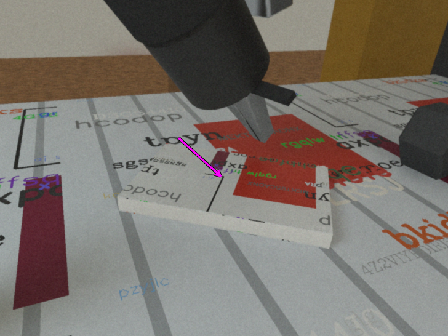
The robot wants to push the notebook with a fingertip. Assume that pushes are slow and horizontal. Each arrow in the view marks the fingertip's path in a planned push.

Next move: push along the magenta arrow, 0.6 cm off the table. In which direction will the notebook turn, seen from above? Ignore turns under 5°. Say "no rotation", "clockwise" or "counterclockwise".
counterclockwise
